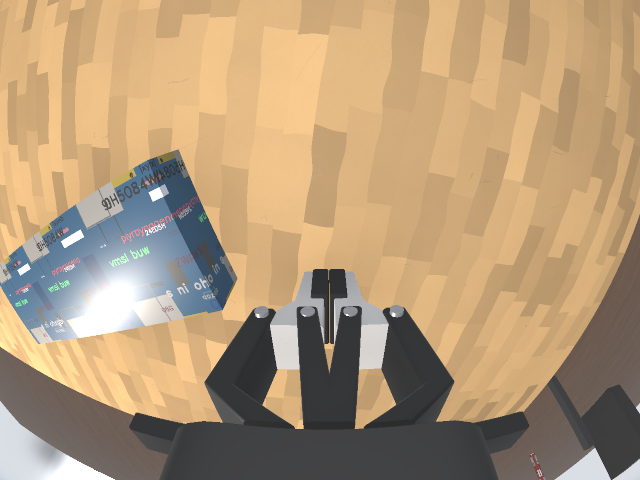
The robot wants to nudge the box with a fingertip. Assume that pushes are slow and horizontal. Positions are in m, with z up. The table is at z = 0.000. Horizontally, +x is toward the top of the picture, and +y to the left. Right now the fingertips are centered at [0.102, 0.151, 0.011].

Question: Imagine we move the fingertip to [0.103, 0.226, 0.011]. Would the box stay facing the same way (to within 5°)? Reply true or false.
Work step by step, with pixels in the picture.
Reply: The push goes from [329, 293] to [167, 284].
In the picture, it goes mostly left.
The center of mass is at [77, 275].
The push's line passes through the center of mass.
Pushing left, through the center of mass, slides it with almost no turn.
Answer: true
